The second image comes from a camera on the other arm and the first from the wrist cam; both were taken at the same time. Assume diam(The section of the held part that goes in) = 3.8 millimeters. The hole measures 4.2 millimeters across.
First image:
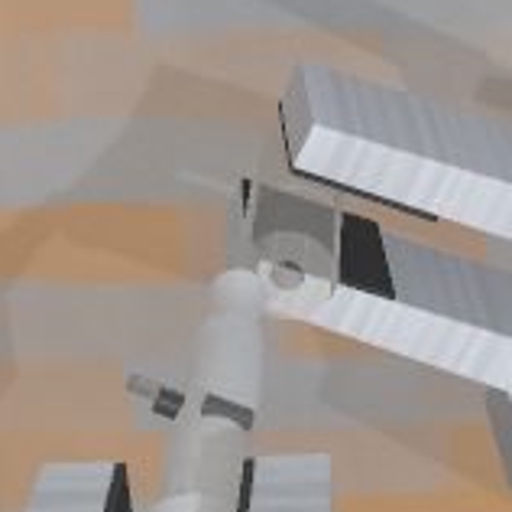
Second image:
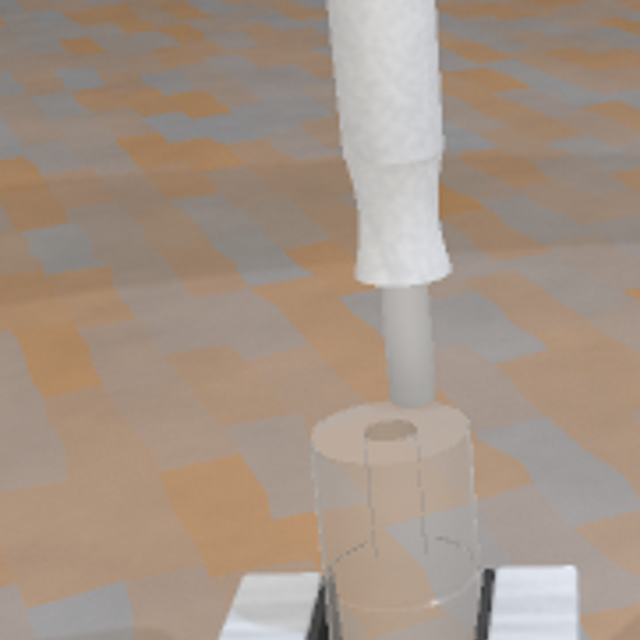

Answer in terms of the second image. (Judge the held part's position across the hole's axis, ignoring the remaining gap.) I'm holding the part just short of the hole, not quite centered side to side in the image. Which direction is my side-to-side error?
Rightward.
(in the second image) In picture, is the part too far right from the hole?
Yes
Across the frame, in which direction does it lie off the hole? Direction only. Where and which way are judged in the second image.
right
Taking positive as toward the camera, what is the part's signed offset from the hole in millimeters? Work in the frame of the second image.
-6 mm
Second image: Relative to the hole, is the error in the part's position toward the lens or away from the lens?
Away from the lens
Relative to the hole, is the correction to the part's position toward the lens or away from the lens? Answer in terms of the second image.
Toward the lens
